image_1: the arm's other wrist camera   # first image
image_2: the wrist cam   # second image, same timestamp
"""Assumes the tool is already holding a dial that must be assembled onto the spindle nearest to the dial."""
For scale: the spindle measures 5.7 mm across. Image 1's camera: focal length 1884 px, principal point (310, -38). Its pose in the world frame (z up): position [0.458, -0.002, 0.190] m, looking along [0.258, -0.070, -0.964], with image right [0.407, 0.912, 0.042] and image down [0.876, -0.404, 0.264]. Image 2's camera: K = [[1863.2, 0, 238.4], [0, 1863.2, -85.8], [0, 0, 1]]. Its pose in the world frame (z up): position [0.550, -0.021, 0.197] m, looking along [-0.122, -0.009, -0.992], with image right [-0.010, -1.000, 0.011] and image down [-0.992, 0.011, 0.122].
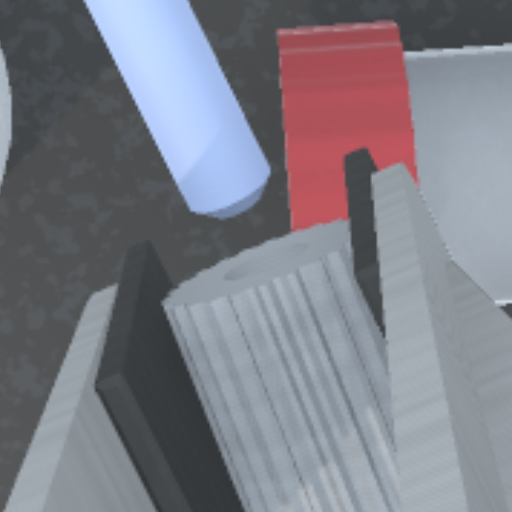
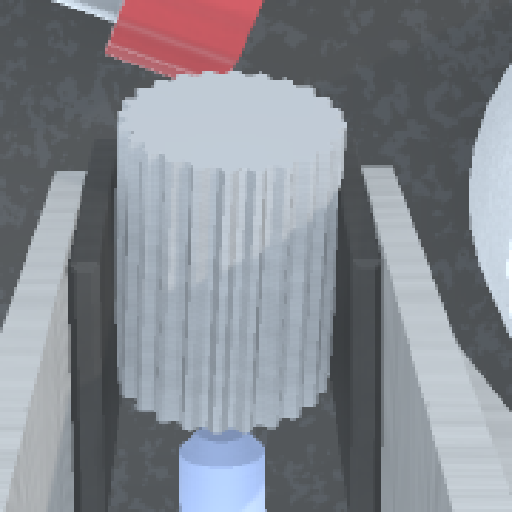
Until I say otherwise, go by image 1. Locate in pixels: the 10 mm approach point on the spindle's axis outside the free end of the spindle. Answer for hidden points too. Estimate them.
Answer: (302, 333)

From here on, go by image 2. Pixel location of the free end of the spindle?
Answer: (221, 432)

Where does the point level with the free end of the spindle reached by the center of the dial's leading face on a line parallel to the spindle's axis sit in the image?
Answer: (221, 432)

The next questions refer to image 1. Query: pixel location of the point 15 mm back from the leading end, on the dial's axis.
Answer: (350, 475)

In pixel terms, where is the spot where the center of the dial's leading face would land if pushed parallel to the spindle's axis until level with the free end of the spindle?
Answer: (238, 204)

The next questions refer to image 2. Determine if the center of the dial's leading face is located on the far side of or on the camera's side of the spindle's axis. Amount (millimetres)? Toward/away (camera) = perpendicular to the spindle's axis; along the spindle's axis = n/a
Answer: 0.0 mm

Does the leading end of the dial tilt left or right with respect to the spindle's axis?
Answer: left

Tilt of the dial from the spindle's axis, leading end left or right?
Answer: left

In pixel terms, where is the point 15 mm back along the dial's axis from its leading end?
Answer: (229, 166)

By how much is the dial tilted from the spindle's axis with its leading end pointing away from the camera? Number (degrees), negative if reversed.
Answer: 13

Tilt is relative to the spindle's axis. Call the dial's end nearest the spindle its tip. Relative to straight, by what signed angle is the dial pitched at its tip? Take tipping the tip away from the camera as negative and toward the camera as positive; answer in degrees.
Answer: -13°

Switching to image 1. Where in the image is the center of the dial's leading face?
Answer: (266, 261)

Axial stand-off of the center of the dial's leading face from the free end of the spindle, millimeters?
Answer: 4.4 mm

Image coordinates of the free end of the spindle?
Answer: (237, 204)

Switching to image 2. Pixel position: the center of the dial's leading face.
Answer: (220, 368)

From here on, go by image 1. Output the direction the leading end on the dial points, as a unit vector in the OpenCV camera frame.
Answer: [-0.36, -0.93, -0.04]

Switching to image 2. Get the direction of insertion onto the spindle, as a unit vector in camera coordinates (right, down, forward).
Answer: [0.01, 0.99, 0.12]
